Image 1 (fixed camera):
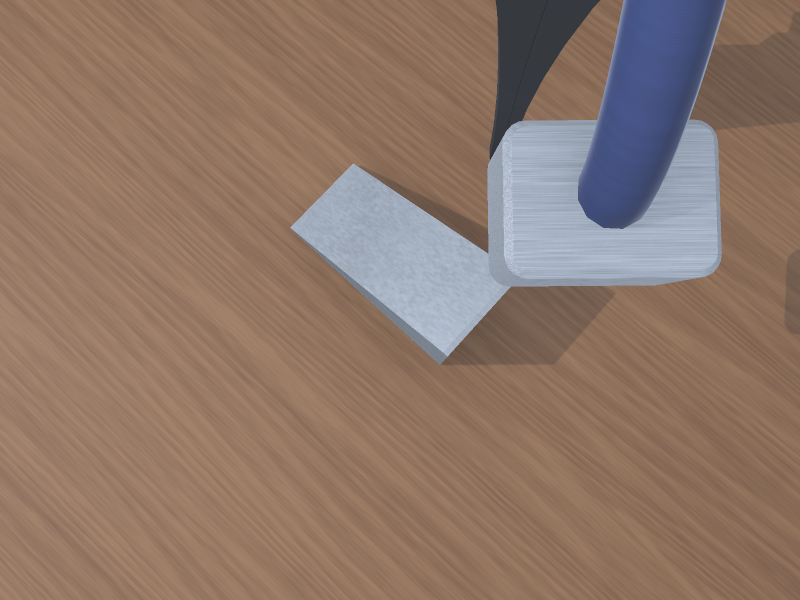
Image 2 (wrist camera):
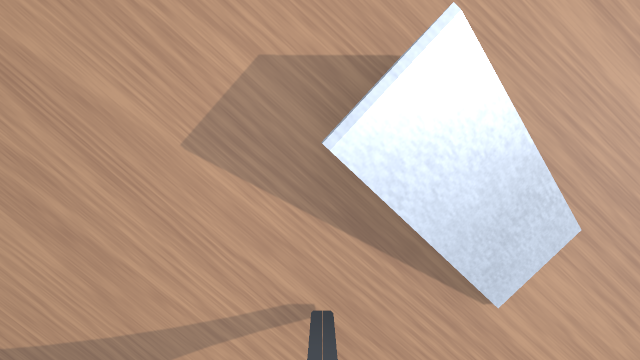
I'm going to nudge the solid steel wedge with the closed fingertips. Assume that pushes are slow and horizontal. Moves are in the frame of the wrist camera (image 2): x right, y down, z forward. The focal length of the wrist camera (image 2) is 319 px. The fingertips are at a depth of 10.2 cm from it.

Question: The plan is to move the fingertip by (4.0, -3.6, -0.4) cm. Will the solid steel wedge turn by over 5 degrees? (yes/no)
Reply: yes
